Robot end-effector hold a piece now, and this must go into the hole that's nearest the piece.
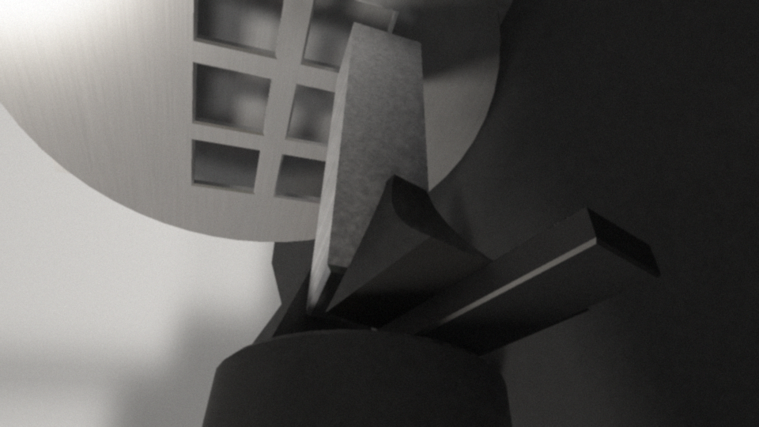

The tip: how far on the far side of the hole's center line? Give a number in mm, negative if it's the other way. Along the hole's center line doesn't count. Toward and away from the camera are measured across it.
+7.4

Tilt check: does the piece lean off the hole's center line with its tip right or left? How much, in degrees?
6° right

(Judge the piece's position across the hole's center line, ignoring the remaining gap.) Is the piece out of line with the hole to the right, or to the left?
right

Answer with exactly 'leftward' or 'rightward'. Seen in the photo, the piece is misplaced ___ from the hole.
rightward

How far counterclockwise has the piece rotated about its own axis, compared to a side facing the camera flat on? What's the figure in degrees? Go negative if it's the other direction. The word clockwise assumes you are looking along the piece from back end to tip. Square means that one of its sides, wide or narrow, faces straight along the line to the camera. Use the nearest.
-15

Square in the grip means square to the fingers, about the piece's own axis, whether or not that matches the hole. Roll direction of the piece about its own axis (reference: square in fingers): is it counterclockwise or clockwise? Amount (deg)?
17° counterclockwise

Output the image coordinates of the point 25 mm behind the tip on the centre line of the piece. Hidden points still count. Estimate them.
(375, 100)

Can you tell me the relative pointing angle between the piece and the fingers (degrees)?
0

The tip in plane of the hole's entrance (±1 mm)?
no

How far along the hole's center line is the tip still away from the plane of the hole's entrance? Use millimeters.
4.9 mm
